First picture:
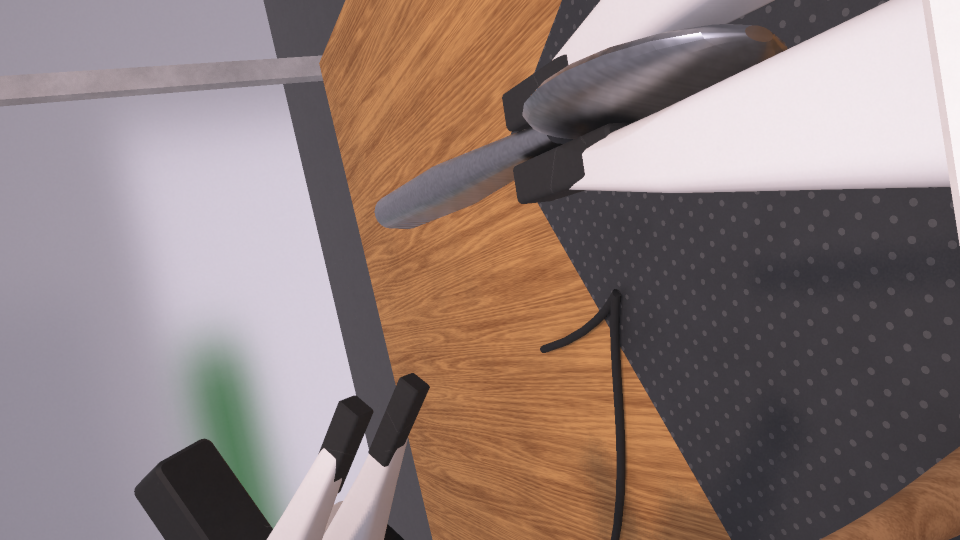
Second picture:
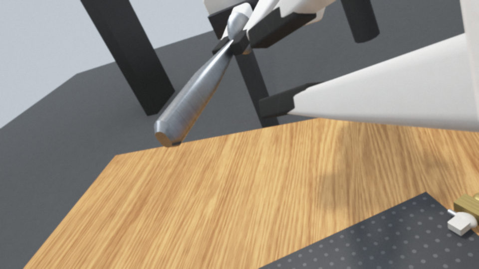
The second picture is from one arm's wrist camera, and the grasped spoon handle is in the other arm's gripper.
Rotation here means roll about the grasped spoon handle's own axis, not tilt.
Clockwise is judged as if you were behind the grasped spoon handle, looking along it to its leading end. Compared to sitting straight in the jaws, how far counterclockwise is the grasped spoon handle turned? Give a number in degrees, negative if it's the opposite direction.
-8
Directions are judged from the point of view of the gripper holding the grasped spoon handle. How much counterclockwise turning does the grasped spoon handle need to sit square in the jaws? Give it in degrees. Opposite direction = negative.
8
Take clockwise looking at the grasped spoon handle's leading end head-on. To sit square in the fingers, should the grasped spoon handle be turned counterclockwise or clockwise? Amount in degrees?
Clockwise, 8 degrees
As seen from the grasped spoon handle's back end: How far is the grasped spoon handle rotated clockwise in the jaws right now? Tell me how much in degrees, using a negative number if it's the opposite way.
8
